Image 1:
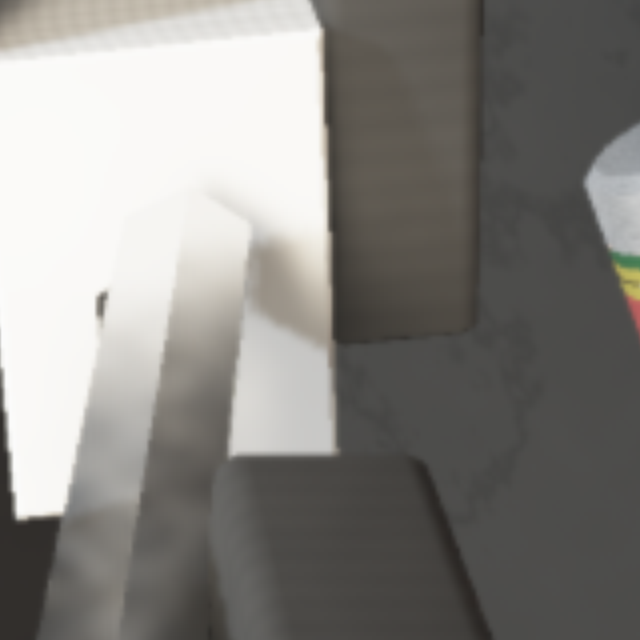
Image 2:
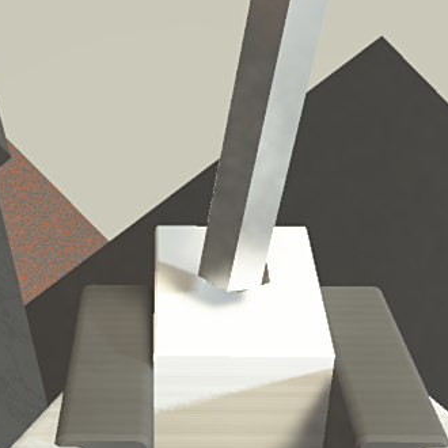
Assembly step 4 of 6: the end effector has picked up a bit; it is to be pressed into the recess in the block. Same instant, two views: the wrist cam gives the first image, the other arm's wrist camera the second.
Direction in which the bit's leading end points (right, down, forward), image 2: [-0.16, 0.79, 0.59]

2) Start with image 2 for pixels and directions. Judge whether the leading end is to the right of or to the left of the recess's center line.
Left

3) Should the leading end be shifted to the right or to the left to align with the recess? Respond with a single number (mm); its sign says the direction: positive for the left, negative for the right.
-0.8
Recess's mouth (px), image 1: (165,325)
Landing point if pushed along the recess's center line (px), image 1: (181,232)
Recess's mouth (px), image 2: (236,272)
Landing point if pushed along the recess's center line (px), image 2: (228,297)
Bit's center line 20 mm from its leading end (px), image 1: (163,398)
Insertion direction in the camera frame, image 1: [-0.01, -0.50, 0.87]

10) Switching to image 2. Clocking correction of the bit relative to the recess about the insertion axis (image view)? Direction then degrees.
CCW 7 deg

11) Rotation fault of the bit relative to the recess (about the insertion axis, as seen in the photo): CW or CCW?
CW

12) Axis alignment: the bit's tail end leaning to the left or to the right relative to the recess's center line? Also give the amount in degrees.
8° right
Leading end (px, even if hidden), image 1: (185,251)
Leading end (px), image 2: (229,275)
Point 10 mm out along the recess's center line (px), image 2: (240,196)
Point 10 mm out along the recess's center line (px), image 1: (179,395)

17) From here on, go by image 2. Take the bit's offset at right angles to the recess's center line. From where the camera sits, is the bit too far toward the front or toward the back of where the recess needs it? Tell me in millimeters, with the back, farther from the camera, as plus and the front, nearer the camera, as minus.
-5.6 mm
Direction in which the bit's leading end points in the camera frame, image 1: [0.13, -0.50, 0.86]
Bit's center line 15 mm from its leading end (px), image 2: (255,153)
